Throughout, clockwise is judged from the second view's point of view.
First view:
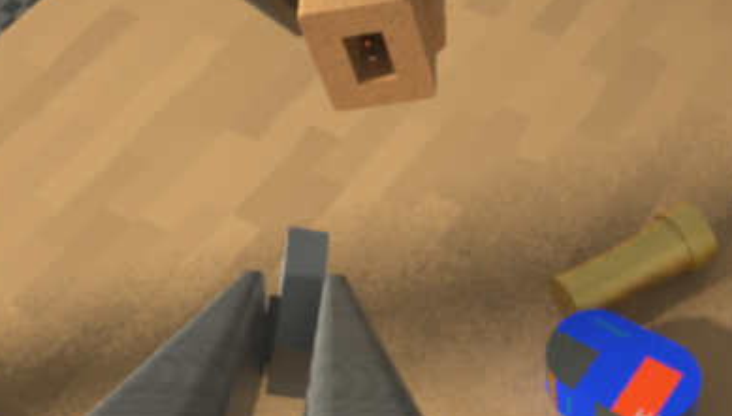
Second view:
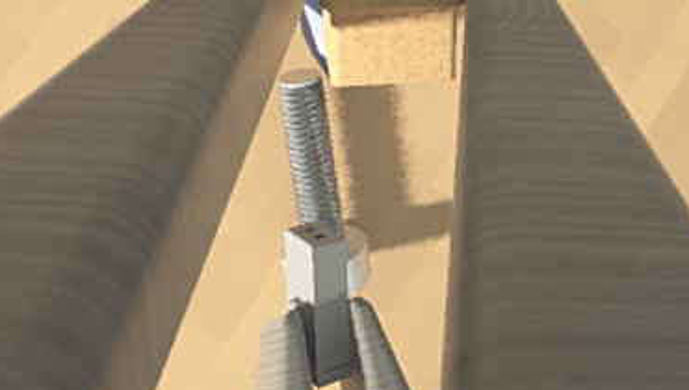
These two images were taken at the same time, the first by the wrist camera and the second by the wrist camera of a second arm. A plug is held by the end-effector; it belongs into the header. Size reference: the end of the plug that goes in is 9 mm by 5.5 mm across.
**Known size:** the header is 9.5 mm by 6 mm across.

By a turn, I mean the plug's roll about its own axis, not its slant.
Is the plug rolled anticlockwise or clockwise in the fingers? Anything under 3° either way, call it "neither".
Anticlockwise
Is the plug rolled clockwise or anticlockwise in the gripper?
Anticlockwise
